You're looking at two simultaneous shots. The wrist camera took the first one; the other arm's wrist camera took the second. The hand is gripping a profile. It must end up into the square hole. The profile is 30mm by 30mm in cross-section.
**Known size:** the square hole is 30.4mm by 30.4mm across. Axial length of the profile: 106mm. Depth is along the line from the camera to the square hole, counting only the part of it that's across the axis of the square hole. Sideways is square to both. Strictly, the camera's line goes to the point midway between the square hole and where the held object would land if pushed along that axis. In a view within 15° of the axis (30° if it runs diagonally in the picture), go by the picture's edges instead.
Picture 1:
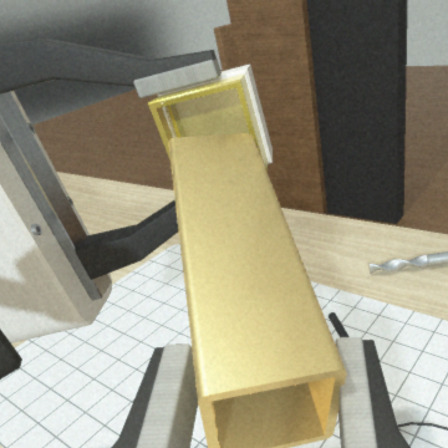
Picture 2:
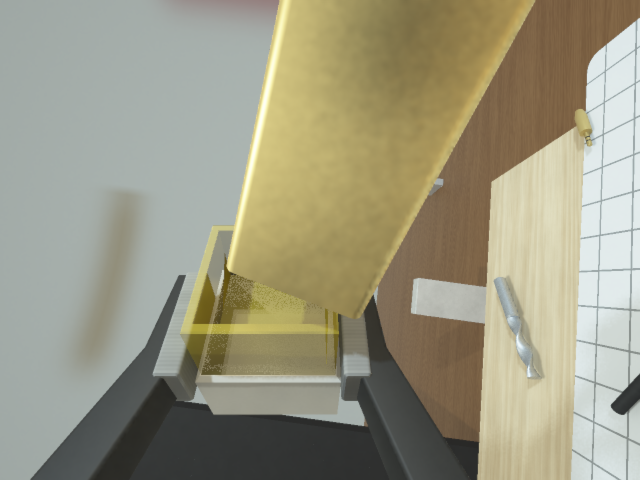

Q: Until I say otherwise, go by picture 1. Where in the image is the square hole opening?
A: [209, 140]
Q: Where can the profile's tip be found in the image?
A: [215, 173]
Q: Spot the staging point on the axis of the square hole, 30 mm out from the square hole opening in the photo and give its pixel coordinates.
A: [197, 160]
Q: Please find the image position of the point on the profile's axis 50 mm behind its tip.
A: [235, 258]
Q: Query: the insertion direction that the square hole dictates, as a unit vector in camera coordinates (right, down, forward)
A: [-0.05, -0.52, 0.85]
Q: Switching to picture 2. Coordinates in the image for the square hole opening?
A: [266, 271]
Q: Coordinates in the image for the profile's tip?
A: [308, 254]
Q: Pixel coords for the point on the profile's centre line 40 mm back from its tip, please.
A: [371, 82]
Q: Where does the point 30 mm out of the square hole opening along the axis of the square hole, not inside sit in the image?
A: [251, 172]
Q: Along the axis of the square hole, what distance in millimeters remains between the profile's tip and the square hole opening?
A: 7.2 mm
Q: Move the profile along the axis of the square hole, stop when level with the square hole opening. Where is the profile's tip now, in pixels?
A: [308, 273]
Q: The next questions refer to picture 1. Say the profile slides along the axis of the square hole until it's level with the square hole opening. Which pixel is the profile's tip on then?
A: [217, 168]
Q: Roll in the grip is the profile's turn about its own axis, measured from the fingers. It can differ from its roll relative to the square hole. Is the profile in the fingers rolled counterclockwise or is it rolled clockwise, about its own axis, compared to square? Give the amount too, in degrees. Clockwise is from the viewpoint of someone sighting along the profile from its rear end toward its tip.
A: clockwise, 6°
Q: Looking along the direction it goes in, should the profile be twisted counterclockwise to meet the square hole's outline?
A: Yes.
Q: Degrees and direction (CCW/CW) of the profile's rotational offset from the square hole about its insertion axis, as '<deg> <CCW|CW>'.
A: 14 CW
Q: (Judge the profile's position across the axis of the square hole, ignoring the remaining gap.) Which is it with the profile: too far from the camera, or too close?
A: Too far from the camera, 8.1 mm.
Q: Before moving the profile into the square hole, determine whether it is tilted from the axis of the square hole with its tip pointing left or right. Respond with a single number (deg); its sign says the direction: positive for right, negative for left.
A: -18
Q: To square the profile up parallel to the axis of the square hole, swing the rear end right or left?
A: left
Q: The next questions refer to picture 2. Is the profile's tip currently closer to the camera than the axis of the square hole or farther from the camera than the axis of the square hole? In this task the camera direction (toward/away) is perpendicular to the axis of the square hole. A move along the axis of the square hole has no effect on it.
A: closer
